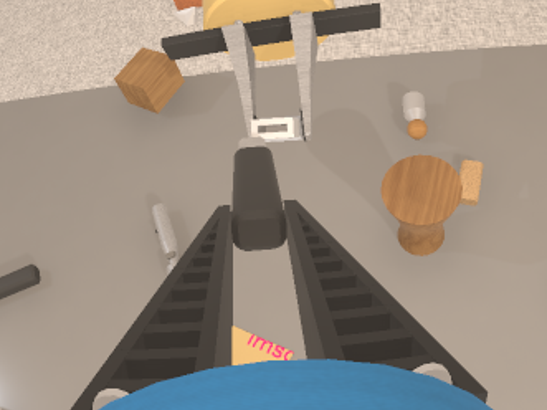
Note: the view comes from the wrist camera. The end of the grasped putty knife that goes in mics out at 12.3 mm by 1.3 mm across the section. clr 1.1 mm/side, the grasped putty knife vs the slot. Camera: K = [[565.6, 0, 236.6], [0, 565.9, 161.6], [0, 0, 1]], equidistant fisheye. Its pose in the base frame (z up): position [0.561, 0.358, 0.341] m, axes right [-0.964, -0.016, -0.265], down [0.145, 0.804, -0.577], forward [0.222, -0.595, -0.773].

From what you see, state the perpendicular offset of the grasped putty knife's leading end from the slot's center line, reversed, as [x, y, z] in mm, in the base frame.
[-10.6, -2.3, 1.8]
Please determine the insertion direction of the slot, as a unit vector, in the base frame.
[0.00, -0.62, -0.78]
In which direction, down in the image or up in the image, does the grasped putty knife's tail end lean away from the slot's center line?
down
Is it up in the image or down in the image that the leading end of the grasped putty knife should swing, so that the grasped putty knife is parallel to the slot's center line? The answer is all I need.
down
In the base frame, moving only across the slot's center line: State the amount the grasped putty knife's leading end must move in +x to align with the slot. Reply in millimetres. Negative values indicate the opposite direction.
-10.6
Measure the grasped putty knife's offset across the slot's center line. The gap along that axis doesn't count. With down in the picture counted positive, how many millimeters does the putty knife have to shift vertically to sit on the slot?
-4.6 mm
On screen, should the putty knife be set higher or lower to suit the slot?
higher
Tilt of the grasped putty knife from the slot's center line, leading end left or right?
left
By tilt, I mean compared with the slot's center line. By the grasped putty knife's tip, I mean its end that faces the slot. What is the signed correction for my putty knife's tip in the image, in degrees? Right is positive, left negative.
12°
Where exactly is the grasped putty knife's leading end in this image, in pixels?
[251, 137]
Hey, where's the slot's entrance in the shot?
[272, 128]
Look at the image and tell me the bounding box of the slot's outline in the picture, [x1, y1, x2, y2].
[257, 124, 287, 133]
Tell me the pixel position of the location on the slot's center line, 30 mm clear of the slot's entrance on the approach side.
[261, 127]
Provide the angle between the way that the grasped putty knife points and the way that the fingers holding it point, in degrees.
0 deg
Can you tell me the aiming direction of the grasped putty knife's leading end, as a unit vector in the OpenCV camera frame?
[0.01, -0.27, 0.96]
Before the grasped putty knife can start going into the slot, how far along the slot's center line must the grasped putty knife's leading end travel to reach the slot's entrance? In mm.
Hard to tell from nearly end-on: probably 0 to 26 mm. A side view would settle it.
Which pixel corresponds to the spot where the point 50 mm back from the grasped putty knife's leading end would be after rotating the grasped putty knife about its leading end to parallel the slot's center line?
[227, 138]
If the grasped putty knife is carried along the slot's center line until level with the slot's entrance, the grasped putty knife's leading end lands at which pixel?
[252, 137]
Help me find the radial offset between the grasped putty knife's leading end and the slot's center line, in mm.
11.0 mm
